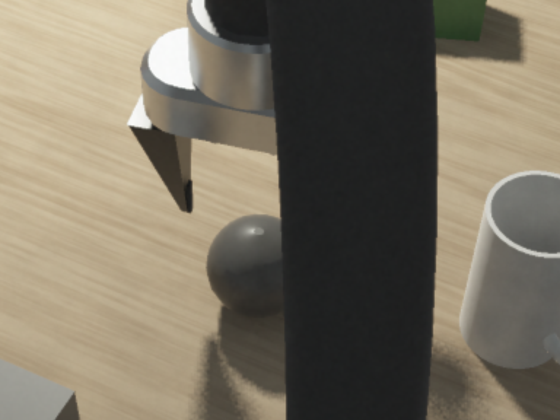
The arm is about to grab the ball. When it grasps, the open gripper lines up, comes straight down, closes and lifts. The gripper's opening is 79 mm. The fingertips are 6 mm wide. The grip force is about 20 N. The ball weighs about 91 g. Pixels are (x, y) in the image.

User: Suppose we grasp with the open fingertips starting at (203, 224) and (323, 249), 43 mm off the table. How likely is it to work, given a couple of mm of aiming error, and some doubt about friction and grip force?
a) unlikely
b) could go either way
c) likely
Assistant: b
